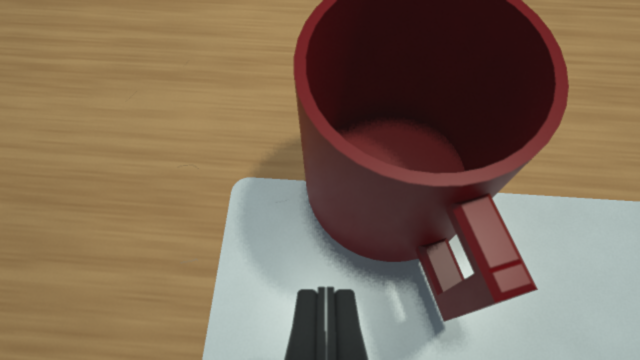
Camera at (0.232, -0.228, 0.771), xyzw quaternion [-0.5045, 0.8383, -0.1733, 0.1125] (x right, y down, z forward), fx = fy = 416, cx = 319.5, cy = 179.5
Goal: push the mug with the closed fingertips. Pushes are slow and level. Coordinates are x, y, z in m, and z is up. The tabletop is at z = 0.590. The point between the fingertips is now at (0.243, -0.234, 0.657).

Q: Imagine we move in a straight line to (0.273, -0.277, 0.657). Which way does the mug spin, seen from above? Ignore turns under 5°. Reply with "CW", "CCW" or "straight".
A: straight

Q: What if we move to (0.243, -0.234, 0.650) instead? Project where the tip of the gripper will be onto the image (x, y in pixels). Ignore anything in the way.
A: (326, 312)

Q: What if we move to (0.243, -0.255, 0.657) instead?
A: (395, 271)

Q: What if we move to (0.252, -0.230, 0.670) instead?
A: (292, 278)
